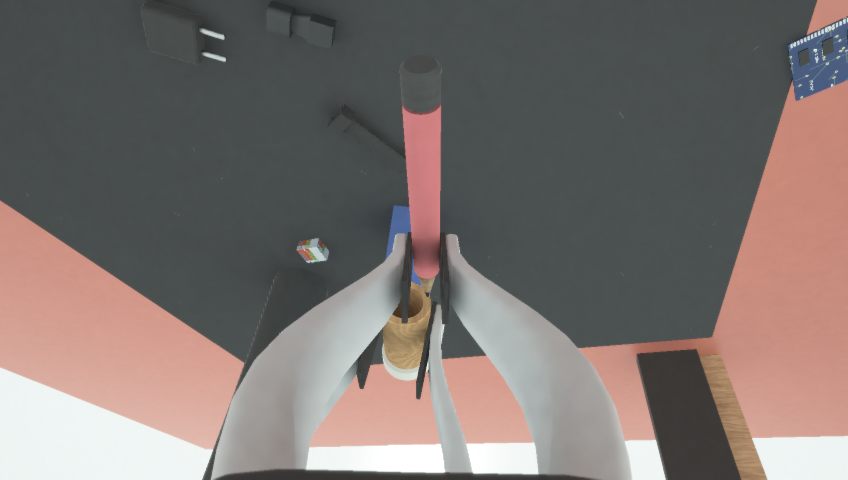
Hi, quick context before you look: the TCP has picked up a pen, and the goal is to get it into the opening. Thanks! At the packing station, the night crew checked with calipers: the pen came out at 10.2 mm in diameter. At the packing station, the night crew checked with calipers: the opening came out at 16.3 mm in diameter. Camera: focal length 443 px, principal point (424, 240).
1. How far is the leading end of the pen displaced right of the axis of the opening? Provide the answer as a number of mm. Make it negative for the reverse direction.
9.9
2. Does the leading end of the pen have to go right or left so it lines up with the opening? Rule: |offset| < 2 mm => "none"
left
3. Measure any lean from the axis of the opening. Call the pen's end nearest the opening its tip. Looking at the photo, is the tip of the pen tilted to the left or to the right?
To the right.
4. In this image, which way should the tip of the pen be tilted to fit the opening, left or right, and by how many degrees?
Left, 2 degrees
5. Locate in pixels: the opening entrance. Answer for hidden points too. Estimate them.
(405, 302)
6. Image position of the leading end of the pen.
(427, 296)
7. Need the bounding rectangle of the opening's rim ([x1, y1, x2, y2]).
[386, 287, 423, 318]
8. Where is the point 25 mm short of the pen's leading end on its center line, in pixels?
(426, 263)
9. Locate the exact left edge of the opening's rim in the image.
(386, 302)
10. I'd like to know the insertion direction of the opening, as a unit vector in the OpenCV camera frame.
[-0.01, 0.65, 0.76]
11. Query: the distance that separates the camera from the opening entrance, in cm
19.8 cm
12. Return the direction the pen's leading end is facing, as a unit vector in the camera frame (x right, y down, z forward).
[0.02, 0.62, 0.79]
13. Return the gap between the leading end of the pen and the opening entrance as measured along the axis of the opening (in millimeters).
4.3
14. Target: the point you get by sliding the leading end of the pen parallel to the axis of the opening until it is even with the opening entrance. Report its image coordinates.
(427, 301)
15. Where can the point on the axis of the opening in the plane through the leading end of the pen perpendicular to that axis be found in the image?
(404, 296)
